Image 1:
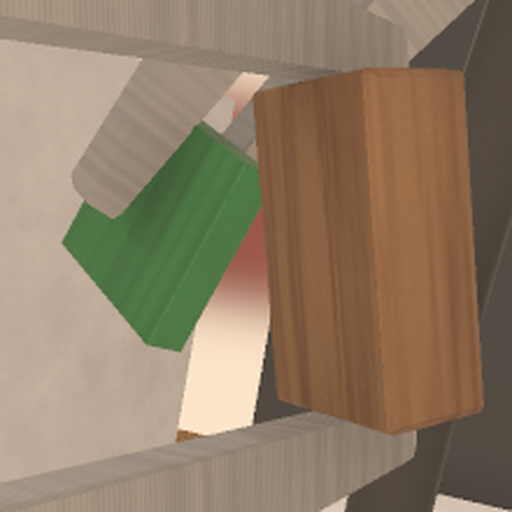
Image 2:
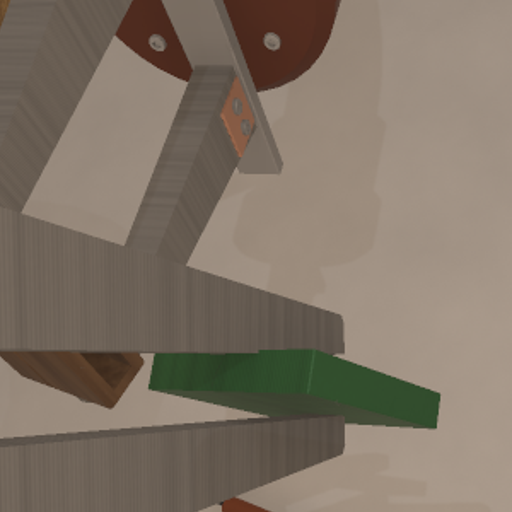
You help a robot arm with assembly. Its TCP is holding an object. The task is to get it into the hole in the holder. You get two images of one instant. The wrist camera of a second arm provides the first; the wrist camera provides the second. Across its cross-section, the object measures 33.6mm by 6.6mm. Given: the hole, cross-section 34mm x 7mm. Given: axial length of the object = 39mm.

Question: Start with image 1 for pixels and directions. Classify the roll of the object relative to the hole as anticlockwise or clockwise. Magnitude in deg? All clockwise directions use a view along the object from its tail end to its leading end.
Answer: anticlockwise, 24 degrees
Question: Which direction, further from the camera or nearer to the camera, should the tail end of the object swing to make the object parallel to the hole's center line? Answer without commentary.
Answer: further
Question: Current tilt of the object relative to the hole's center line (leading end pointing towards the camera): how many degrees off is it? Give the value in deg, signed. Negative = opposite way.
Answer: -7
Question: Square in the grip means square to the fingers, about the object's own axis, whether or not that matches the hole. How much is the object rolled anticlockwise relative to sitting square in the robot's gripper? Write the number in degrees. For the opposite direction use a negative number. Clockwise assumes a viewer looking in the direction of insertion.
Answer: -13
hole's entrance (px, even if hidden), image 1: [311, 243]
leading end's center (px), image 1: [212, 261]
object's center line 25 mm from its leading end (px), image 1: [149, 200]
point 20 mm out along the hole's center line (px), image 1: [245, 240]
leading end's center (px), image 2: [225, 389]
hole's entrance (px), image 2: [85, 334]
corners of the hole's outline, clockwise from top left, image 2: [50, 267], [131, 365], [114, 390], [26, 295]
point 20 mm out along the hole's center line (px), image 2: [164, 361]
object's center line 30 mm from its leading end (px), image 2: [340, 392]
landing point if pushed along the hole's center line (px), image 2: [93, 345]
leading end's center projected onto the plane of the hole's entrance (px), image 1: [313, 270]
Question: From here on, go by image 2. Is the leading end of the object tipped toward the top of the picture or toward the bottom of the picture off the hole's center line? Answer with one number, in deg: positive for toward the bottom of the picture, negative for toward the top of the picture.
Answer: +11
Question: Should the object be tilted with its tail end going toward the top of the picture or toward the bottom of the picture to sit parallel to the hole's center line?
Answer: down
